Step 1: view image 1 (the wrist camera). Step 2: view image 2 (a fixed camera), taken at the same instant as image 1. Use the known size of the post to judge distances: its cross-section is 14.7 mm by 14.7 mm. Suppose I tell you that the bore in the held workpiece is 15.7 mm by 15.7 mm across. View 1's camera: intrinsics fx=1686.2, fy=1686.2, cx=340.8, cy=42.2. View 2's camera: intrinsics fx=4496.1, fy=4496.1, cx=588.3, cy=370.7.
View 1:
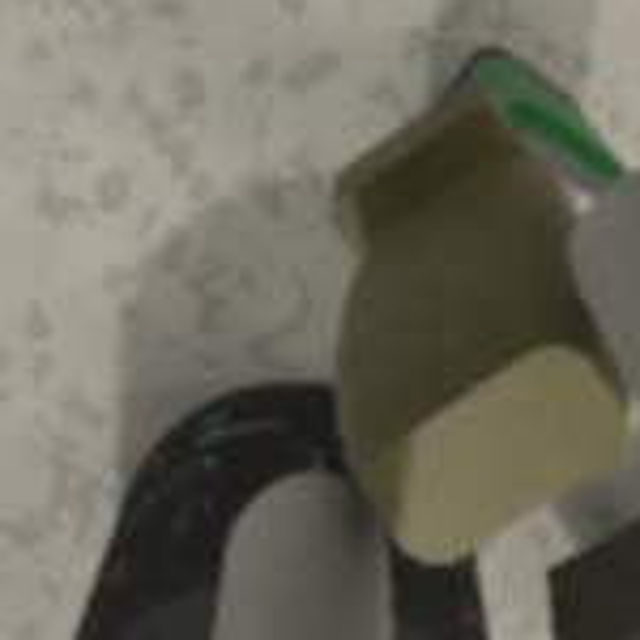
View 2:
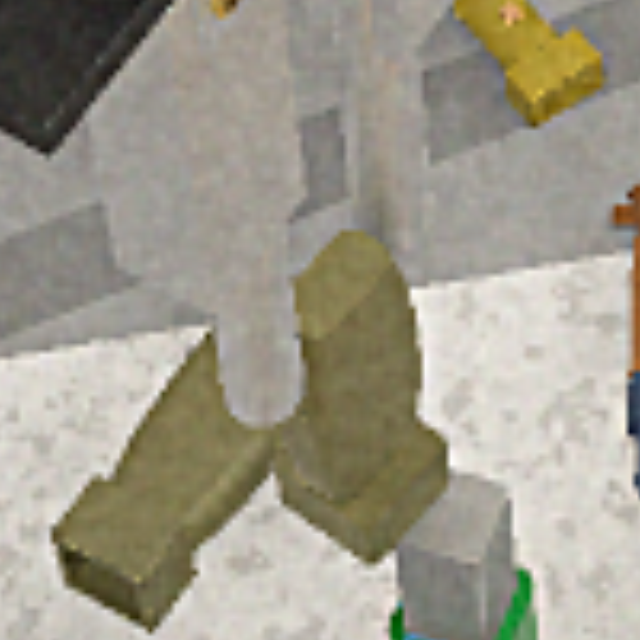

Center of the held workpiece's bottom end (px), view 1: [455, 198]
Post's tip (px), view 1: [563, 262]
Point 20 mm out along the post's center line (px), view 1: [587, 315]
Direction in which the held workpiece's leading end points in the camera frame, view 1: [0.03, -0.17, 0.98]
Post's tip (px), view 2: [450, 512]
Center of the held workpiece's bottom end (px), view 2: [365, 490]
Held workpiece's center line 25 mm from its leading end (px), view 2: [354, 416]
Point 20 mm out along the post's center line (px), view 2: [443, 448]
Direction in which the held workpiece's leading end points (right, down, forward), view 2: [0.02, 0.46, 0.89]
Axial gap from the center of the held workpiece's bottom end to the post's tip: 0.8 mm
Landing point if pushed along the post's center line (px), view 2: [365, 492]
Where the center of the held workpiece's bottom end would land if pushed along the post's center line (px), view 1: [455, 196]
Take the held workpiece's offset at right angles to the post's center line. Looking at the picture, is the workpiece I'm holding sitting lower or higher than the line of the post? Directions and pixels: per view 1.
higher
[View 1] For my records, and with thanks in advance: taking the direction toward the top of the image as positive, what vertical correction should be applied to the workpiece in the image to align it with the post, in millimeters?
-7.1 mm
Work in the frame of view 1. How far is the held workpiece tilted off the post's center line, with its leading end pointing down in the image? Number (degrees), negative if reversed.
-3
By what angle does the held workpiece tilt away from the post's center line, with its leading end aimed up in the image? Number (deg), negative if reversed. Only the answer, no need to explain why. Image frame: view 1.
3
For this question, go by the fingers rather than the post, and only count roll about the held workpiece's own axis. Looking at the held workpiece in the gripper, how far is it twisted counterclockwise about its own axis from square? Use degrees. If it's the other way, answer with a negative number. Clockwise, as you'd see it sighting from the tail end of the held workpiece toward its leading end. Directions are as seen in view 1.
-7
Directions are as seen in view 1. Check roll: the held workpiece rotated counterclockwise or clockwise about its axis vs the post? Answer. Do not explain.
Clockwise
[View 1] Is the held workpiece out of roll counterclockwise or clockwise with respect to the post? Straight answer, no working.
Clockwise
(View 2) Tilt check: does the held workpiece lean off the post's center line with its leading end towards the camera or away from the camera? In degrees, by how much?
3 deg away
